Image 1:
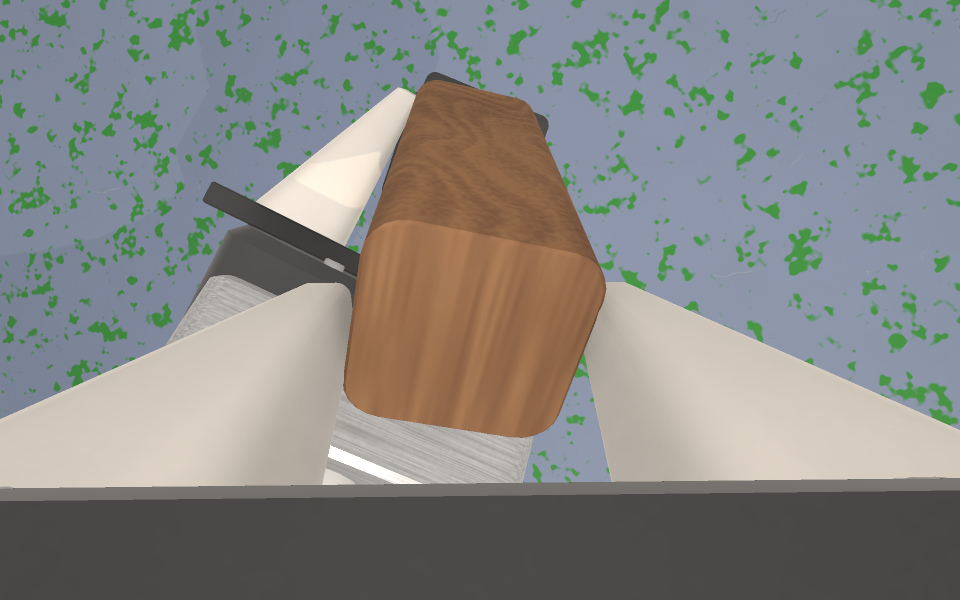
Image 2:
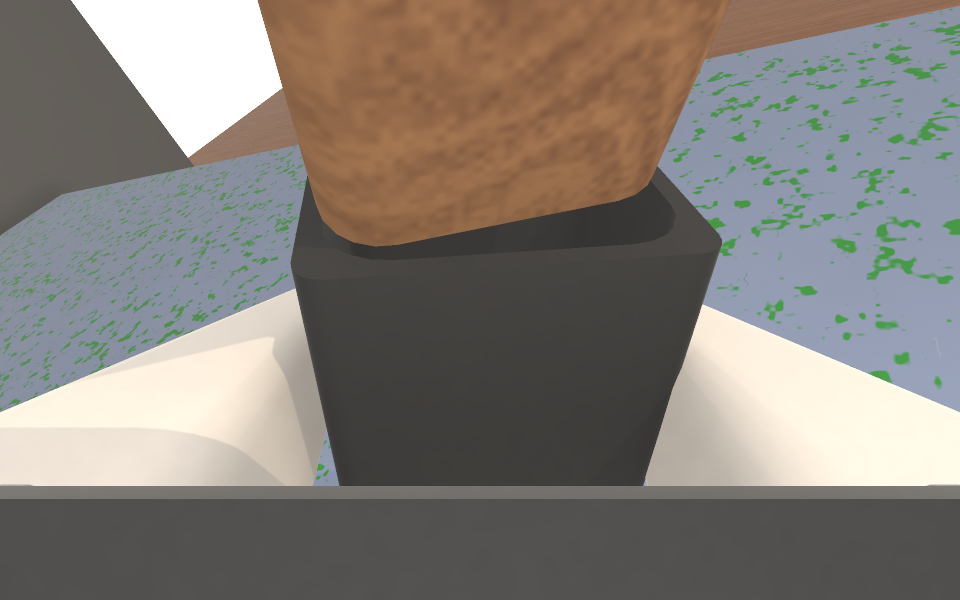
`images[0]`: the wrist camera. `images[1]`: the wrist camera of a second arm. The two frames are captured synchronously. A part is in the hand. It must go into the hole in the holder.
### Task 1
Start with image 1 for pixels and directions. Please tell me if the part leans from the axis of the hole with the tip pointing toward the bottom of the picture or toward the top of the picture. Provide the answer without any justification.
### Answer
up
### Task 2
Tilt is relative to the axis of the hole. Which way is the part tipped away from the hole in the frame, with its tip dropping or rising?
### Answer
rising
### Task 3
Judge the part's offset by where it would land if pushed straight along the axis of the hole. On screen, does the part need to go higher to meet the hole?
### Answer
No
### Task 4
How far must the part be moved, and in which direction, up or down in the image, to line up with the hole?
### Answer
1.9 mm down
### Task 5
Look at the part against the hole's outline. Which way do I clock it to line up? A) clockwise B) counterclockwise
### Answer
A
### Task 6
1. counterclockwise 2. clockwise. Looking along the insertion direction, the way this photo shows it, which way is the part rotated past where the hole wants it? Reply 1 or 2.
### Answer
1
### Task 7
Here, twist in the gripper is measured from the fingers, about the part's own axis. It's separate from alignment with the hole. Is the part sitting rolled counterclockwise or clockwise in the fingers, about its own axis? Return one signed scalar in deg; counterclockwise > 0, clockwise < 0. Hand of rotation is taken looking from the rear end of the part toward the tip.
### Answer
-12
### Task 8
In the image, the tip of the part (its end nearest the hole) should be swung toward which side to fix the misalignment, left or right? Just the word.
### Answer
left
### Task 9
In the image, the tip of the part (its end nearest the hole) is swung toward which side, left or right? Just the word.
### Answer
right
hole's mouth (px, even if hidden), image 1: (469, 158)
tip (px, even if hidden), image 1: (467, 149)
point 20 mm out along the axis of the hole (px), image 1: (483, 154)
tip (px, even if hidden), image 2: (462, 103)
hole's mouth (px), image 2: (486, 167)
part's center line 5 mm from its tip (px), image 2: (464, 53)
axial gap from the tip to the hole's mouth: 5.6 mm
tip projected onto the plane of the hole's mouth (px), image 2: (462, 162)
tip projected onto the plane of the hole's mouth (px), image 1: (463, 150)
